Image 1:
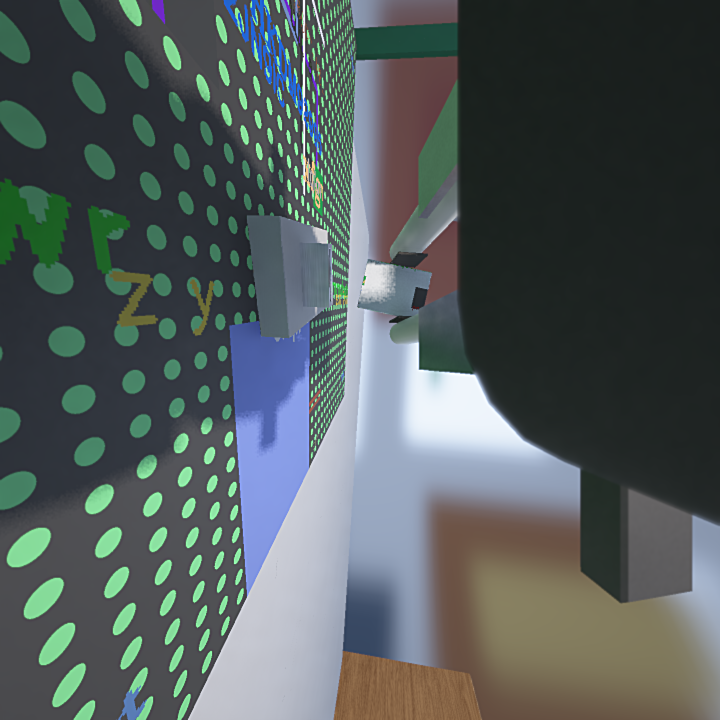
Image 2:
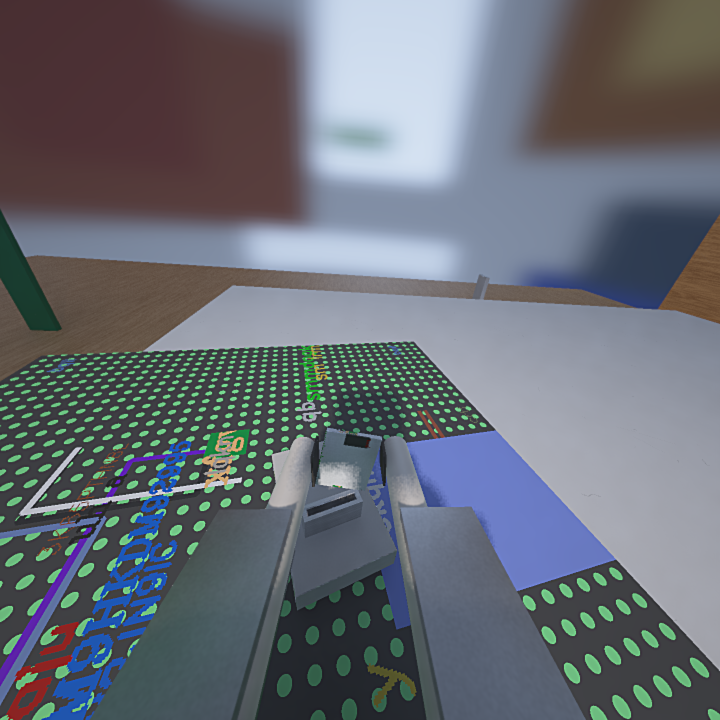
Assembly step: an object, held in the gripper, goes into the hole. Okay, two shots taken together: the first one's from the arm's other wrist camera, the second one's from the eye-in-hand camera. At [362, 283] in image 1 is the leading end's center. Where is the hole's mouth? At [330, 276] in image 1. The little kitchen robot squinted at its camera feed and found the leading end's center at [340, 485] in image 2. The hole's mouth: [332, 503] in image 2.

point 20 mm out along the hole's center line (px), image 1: [369, 277]
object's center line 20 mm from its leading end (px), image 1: [402, 292]
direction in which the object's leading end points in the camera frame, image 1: [-0.98, -0.22, 0.02]
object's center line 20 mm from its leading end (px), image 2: [348, 454]
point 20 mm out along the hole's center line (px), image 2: [333, 478]
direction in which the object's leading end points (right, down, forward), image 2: [-0.22, 0.88, 0.41]
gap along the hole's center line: 17 mm
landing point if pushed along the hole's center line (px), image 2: [338, 506]
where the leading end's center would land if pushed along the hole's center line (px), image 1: [329, 282]

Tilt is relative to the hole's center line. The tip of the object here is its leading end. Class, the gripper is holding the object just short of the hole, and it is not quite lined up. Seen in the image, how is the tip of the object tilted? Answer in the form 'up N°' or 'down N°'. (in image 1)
up 10°

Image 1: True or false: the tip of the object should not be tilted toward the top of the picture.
True

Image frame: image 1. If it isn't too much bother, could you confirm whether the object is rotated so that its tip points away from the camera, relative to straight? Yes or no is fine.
No

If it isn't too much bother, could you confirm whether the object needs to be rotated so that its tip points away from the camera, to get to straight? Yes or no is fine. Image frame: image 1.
Yes

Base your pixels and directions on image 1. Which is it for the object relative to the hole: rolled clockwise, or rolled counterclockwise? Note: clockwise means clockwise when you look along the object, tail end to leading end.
clockwise

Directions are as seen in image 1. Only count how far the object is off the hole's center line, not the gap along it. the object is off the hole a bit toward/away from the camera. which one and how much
toward, 2 mm

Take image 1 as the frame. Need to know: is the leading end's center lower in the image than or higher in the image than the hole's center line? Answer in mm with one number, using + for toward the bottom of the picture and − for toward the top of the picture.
3

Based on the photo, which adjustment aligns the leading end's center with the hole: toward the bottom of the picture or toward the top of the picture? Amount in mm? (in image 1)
3 mm up
